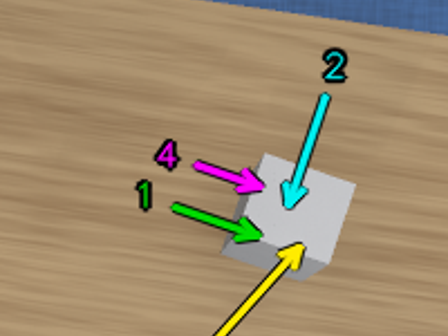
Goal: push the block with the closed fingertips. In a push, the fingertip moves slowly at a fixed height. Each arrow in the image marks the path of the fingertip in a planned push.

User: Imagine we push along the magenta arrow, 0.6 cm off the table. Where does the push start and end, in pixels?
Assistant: From [197, 165] to [259, 186]

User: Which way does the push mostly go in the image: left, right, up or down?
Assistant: right

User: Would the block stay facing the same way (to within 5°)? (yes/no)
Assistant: no
